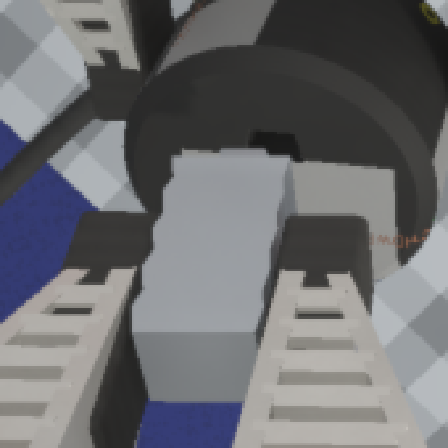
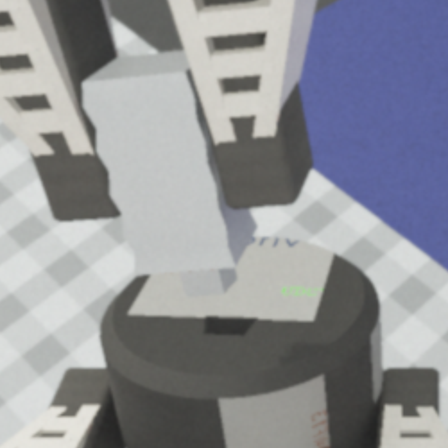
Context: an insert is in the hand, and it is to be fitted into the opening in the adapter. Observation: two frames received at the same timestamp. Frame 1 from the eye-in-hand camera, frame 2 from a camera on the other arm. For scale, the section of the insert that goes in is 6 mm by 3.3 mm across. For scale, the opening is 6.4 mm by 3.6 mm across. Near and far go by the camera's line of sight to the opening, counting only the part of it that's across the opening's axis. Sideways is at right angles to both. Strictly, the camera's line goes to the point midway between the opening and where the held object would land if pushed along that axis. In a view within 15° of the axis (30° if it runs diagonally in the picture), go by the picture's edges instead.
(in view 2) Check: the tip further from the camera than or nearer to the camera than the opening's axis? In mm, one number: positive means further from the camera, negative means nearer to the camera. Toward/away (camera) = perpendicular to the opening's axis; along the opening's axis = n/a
-4.5
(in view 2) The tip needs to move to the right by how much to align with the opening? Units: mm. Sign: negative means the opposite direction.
+1.5
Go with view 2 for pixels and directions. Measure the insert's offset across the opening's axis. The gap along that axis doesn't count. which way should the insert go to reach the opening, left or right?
right
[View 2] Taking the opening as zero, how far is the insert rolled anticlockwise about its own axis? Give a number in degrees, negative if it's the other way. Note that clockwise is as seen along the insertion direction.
0
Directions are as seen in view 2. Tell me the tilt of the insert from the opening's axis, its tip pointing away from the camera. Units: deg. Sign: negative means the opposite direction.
-7
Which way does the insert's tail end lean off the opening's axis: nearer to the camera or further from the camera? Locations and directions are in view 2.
further
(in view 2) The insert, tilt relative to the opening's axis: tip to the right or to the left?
right
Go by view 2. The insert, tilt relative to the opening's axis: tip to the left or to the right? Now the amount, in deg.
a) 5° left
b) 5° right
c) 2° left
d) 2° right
b
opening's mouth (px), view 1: x=272, y=146
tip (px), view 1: x=245, y=160
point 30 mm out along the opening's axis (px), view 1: x=184, y=350
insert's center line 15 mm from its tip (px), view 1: x=221, y=272
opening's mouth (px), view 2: x=228, y=325
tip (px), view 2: x=209, y=289
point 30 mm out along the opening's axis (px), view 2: x=193, y=93
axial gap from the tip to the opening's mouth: 8.5 mm
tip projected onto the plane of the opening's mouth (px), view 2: x=218, y=348
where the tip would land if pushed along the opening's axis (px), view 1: x=268, y=110
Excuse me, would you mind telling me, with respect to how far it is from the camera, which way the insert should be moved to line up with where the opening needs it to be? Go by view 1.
Farther from the camera
